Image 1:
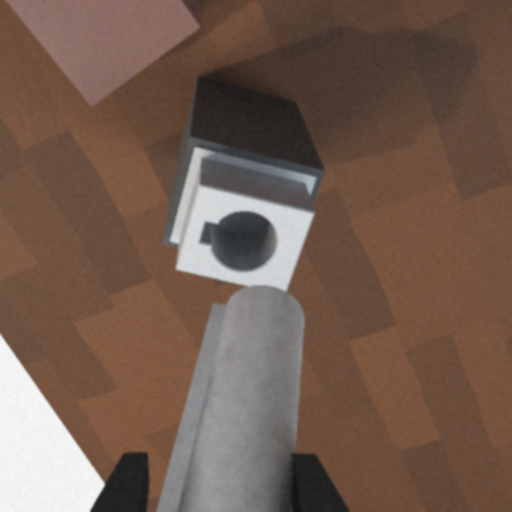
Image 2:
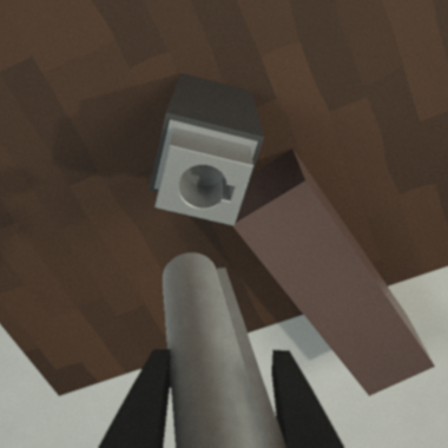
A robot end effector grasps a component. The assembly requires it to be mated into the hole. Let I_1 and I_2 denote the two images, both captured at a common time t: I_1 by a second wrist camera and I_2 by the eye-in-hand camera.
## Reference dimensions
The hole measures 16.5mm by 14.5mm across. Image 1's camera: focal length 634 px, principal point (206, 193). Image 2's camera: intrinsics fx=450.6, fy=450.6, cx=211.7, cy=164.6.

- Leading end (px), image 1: (264, 315)
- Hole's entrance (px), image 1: (244, 242)
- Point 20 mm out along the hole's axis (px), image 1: (248, 292)
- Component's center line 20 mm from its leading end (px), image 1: (249, 412)
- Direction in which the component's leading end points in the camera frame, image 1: [0.18, -0.48, 0.86]
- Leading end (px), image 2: (189, 276)
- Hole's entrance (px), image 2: (202, 187)
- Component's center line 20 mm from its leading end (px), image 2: (199, 331)
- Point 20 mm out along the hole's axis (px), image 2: (200, 221)
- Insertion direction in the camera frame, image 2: [0.02, -0.40, 0.92]
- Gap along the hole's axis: 0.036 m
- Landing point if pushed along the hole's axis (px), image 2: (197, 203)
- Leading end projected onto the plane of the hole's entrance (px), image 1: (253, 219)

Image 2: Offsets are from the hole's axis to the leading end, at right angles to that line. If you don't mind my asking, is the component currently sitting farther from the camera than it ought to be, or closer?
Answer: farther

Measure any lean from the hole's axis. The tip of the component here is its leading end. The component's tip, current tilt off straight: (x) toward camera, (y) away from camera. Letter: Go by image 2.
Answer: y

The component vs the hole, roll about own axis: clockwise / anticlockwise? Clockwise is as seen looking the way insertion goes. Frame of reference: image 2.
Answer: Anticlockwise

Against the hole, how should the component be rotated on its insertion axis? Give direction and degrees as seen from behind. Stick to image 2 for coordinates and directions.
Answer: Clockwise 15°

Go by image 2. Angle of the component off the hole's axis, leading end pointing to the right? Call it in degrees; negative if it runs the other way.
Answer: -9

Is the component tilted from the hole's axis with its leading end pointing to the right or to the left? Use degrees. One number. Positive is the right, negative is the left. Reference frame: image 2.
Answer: -9

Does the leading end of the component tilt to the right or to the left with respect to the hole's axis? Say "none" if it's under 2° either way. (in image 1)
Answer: Right

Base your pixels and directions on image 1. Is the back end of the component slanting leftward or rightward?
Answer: It slants leftward.
